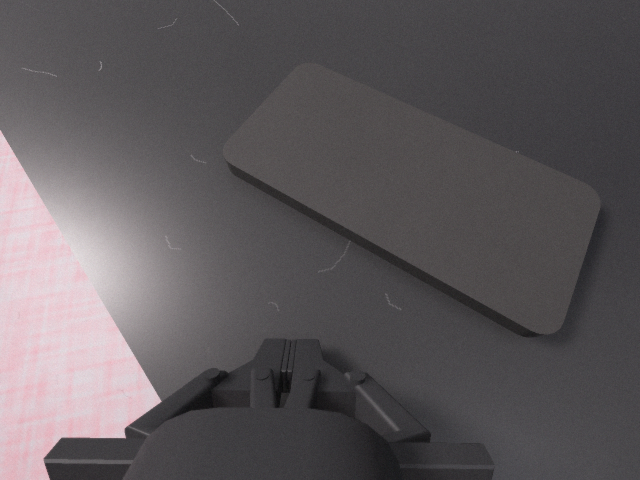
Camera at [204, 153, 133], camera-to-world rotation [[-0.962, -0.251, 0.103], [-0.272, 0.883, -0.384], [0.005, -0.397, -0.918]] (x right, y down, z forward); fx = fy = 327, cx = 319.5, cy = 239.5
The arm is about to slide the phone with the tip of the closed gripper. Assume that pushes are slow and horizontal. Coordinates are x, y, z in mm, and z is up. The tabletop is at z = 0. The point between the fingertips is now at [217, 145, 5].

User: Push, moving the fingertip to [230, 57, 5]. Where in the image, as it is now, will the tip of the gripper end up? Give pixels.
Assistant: [322, 156]

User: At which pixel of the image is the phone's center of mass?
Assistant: [402, 178]

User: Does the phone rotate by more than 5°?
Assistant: Yes.
